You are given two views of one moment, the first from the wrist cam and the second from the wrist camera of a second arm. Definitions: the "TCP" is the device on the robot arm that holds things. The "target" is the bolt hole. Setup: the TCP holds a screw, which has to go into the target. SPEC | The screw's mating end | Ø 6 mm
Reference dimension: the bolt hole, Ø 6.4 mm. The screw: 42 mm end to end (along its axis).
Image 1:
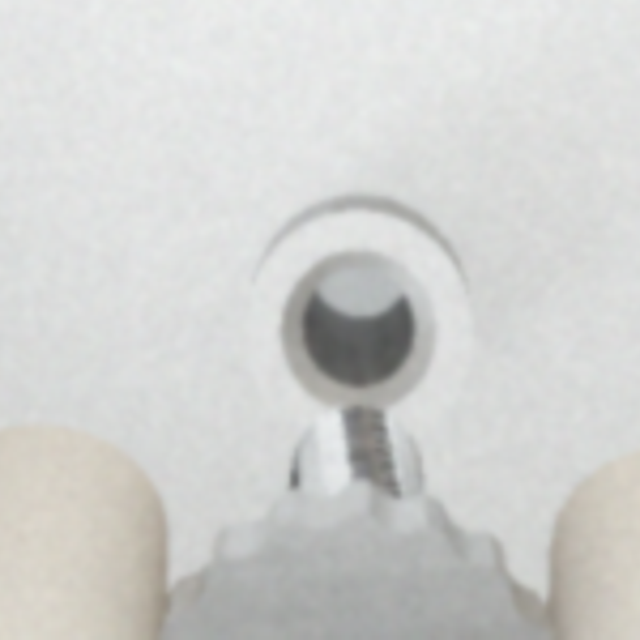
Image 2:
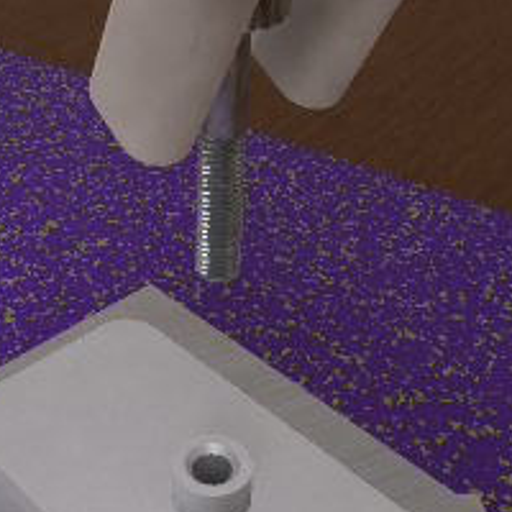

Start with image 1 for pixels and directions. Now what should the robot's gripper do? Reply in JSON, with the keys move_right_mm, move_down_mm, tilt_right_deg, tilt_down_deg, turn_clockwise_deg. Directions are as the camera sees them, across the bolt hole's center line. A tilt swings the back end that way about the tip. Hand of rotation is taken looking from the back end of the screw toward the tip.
{"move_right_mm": -0.1, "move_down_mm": 0.1, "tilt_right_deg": 0, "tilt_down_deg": 0, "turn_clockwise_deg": 0}
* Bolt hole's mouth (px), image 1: [358, 331]
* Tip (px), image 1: [356, 471]
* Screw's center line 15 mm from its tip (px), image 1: [356, 552]
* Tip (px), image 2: [217, 270]
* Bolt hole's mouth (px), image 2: [212, 464]
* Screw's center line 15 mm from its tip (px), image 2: [220, 175]
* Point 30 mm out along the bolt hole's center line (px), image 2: [216, 317]
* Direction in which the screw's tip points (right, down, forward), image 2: [0.03, 0.82, 0.57]
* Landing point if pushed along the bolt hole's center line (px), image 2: [212, 463]
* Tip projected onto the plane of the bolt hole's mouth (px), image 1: [360, 329]
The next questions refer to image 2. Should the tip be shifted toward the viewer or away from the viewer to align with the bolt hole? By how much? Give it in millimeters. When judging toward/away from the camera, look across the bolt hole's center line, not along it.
0 mm
